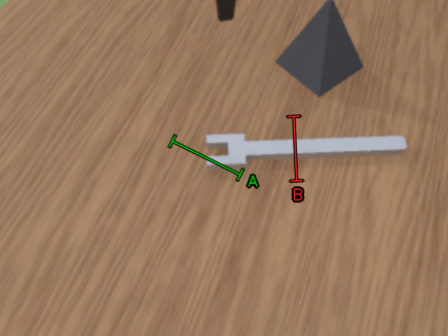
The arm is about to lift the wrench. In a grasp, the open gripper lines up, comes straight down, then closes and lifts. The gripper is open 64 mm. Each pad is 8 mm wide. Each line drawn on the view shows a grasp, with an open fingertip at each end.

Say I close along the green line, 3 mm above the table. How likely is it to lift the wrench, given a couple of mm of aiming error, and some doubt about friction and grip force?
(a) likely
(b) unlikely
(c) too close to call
b
